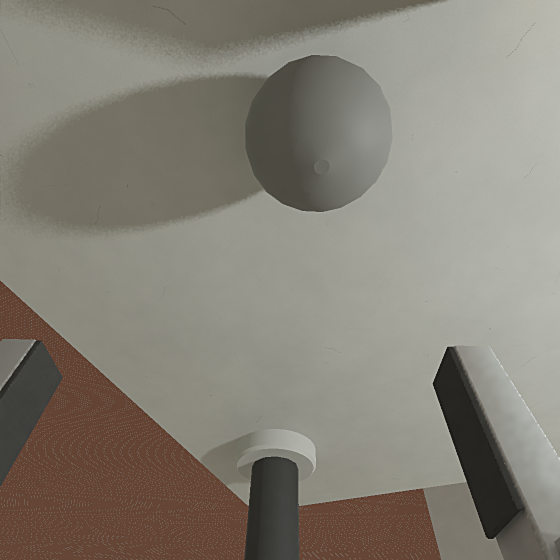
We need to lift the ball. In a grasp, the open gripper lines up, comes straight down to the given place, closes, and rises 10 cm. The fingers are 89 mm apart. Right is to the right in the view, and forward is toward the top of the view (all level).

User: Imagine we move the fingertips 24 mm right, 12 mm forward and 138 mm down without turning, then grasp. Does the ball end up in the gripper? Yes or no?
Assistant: Yes
